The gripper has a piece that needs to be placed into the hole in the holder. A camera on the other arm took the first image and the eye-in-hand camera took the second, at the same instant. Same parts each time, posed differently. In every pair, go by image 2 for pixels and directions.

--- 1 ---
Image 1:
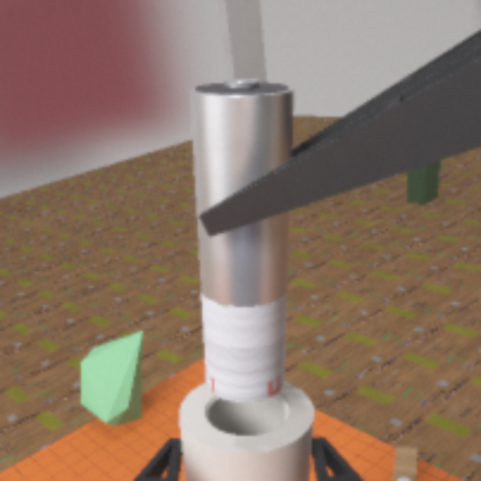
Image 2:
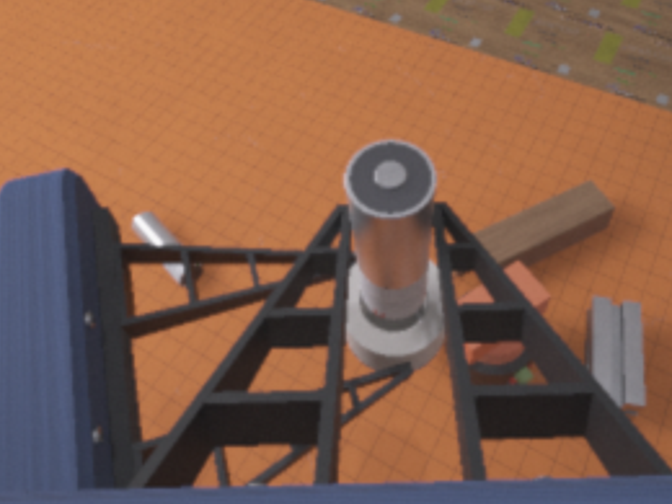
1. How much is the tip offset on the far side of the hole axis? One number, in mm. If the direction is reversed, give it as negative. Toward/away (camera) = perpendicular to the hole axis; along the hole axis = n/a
0
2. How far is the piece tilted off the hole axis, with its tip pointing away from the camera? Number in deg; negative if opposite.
0
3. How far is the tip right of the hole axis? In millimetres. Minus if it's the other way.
0
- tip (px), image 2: [394, 288]
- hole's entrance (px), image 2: [394, 299]

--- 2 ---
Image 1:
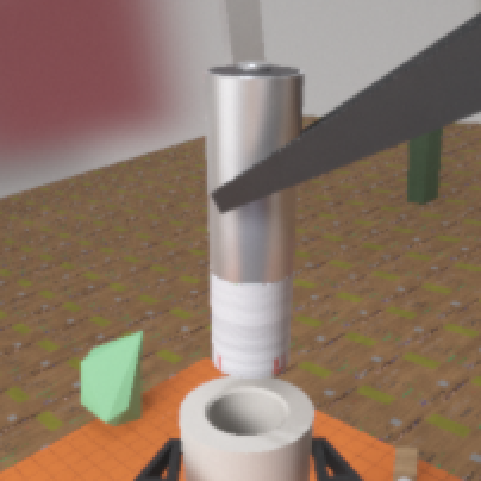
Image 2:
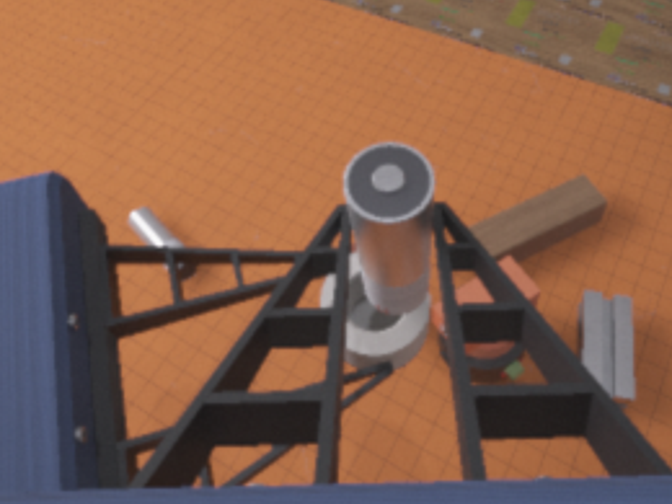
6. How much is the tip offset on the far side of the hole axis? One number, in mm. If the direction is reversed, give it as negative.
0
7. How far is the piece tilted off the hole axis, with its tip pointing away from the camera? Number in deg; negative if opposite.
1
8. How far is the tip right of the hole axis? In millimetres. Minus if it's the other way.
8
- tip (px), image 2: [396, 283]
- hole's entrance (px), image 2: [375, 299]

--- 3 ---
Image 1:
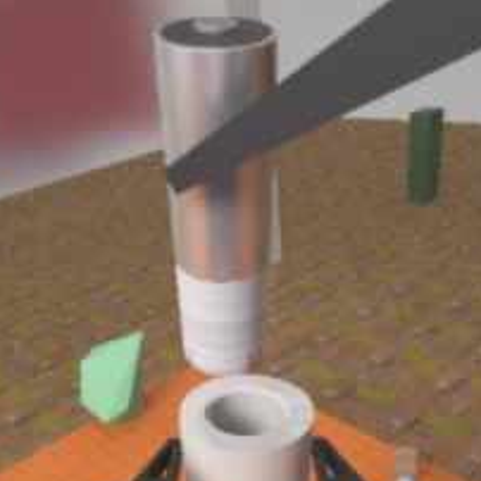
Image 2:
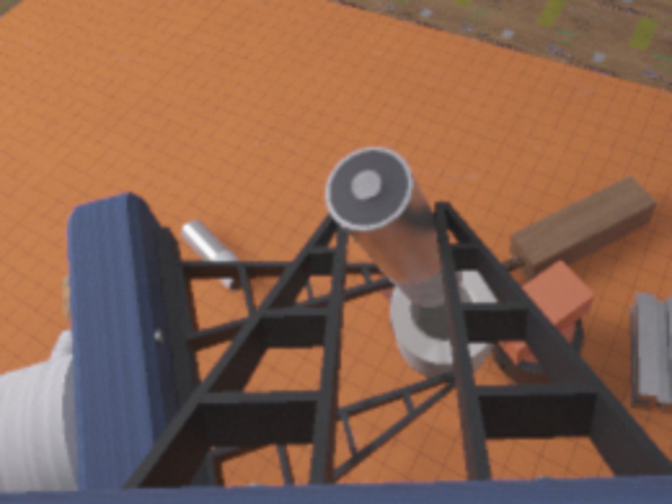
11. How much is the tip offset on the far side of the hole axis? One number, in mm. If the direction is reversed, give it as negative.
4
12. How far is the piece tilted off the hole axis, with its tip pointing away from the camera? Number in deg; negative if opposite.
4
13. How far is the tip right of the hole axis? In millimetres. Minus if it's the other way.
-4
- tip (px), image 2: [430, 275]
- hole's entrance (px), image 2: [443, 308]

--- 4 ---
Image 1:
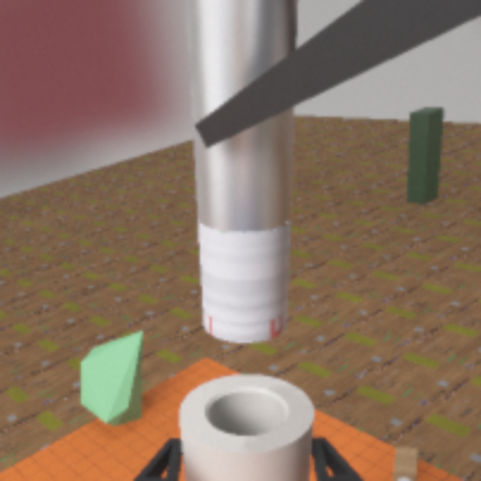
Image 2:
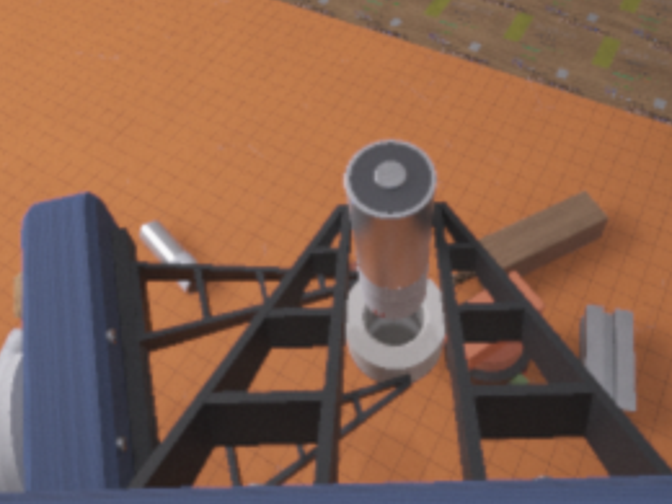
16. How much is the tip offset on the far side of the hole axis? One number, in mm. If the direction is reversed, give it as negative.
0
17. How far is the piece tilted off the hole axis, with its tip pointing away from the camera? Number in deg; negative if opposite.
0
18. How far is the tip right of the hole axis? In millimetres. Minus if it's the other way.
0
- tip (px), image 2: [394, 288]
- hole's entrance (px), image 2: [394, 315]

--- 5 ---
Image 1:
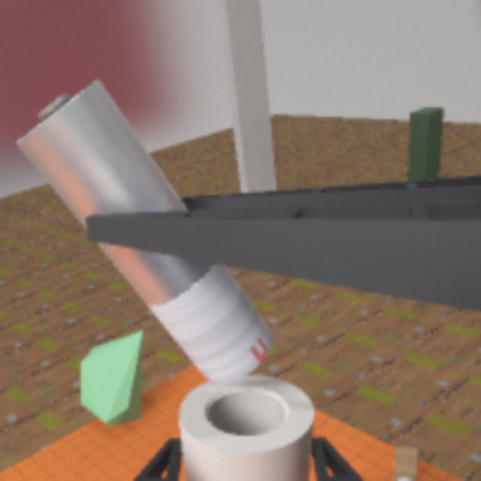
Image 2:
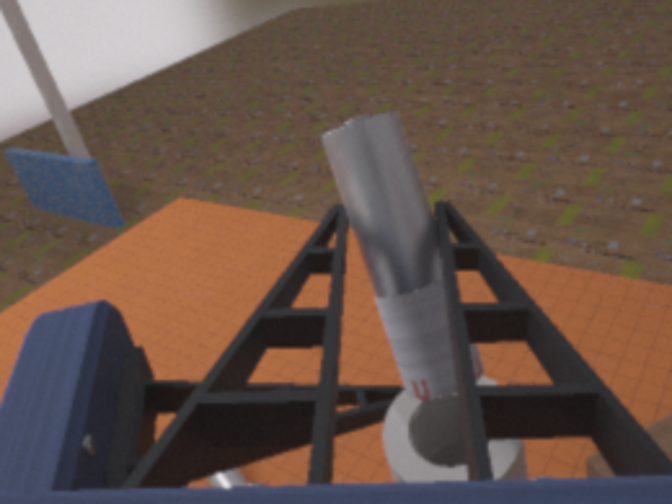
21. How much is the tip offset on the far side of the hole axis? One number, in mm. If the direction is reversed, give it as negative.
2
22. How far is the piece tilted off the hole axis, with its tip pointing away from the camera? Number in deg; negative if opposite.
-31
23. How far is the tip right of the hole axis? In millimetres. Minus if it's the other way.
1
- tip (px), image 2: [445, 381]
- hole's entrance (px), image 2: [451, 427]
